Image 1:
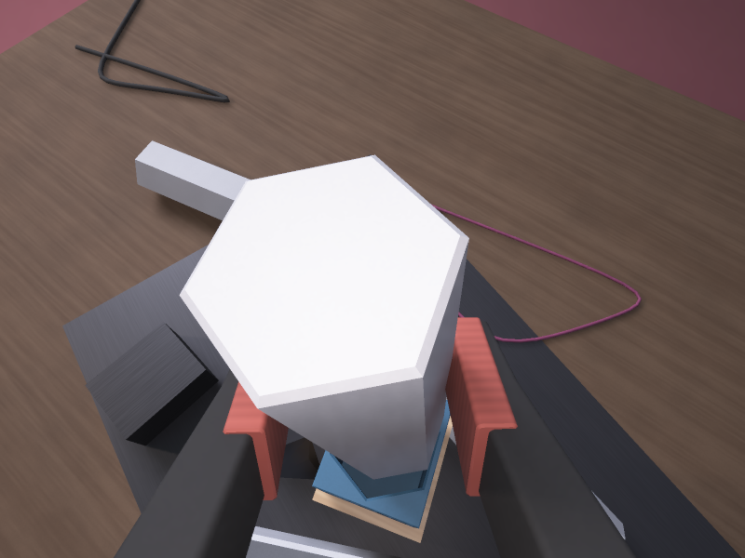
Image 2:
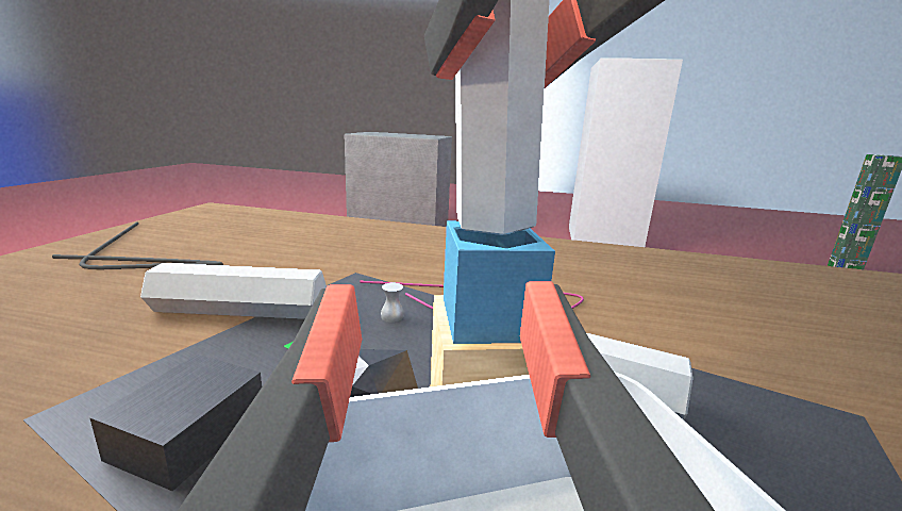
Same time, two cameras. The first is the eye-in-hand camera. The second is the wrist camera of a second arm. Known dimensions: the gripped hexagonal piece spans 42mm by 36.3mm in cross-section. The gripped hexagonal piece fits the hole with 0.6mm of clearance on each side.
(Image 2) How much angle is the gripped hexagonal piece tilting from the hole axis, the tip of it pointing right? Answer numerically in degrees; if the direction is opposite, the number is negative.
3
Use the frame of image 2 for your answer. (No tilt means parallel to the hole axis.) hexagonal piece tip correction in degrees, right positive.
-3
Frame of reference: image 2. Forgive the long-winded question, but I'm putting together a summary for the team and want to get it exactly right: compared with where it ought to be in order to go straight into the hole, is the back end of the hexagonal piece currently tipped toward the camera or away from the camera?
Toward
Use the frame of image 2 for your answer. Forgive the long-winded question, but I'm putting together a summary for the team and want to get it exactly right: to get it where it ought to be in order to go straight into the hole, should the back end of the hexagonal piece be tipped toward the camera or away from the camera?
Away
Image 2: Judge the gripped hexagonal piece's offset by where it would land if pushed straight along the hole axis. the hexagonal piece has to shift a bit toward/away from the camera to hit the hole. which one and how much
toward, 6.3 mm
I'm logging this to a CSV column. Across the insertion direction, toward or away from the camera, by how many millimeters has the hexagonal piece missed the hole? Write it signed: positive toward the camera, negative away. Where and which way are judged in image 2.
-6.3
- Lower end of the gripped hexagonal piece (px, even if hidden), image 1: (392, 426)
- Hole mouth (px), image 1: (385, 442)
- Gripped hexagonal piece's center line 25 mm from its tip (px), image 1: (387, 415)
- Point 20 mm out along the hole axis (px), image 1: (385, 434)
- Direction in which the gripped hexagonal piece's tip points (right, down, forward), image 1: [0.11, 0.44, 0.89]
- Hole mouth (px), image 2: (495, 234)
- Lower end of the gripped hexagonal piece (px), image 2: (495, 222)
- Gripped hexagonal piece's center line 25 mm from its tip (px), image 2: (496, 173)
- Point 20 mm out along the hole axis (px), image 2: (498, 194)
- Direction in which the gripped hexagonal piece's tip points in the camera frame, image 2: [0.02, 0.94, 0.35]
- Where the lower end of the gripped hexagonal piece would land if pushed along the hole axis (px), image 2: (494, 230)
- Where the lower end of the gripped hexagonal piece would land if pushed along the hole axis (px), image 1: (392, 428)
